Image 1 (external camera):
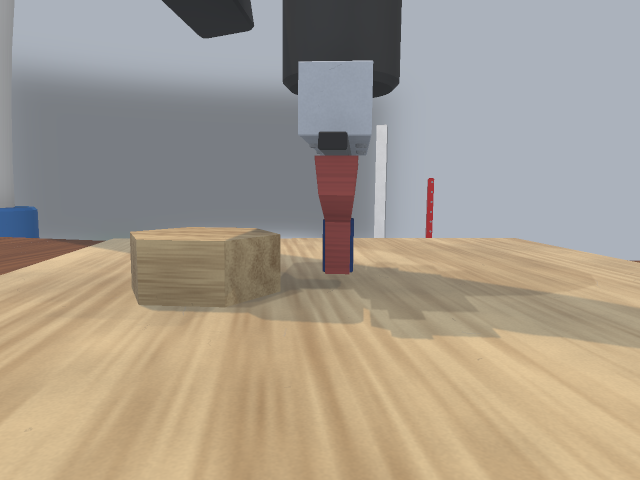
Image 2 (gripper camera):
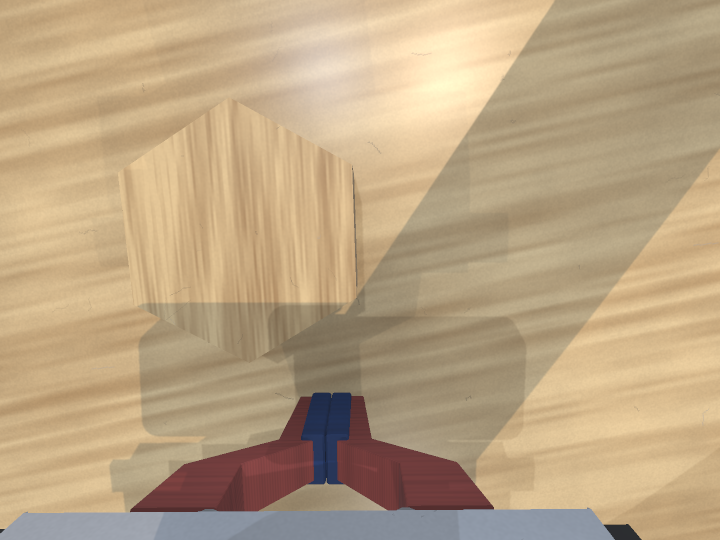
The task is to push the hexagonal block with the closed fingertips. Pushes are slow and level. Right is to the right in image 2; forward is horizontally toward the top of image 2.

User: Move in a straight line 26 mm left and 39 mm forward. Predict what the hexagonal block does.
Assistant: It slides, and turns clockwise by about 25° (seen from above).
